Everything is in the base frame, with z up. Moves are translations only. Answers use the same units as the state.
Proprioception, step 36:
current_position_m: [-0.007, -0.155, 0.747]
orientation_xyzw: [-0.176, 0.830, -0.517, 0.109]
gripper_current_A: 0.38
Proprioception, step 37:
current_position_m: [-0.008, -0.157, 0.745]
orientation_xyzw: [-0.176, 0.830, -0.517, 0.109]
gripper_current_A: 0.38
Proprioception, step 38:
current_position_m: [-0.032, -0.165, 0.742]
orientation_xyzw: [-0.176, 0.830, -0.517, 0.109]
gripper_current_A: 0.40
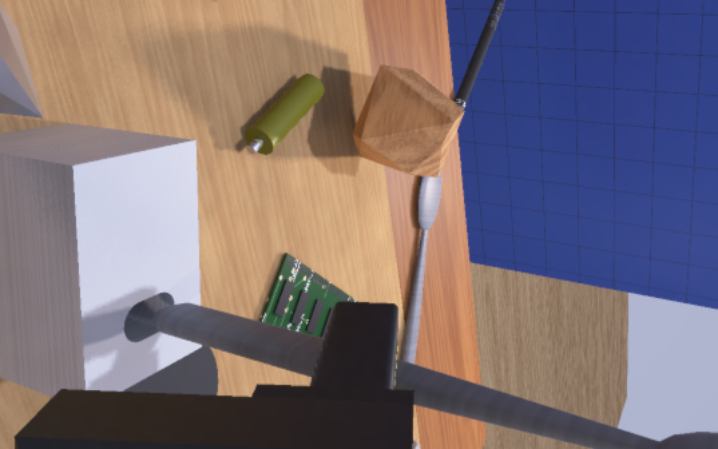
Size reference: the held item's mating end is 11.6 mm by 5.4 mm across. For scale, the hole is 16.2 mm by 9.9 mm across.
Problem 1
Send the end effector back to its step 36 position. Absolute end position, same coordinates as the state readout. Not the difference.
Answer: [-0.007, -0.155, 0.747]
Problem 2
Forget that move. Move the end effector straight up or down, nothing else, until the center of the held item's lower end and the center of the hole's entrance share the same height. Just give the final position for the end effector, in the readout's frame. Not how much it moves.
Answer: [-0.032, -0.165, 0.740]
